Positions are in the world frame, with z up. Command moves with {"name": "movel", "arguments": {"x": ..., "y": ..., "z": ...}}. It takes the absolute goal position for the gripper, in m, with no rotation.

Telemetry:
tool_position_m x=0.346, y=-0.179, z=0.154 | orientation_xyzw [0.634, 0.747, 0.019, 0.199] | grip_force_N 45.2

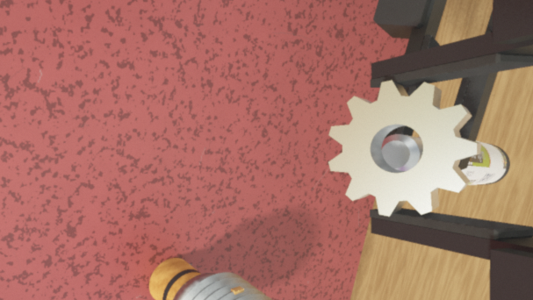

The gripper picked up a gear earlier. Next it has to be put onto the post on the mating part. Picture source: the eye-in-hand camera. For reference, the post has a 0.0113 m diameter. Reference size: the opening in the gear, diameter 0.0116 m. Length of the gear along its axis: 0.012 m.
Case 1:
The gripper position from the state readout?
x=0.346, y=-0.179, z=0.154

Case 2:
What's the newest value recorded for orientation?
[0.634, 0.747, 0.019, 0.199]

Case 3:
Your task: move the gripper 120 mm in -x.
{"name": "movel", "arguments": {"x": 0.226, "y": -0.179, "z": 0.154}}
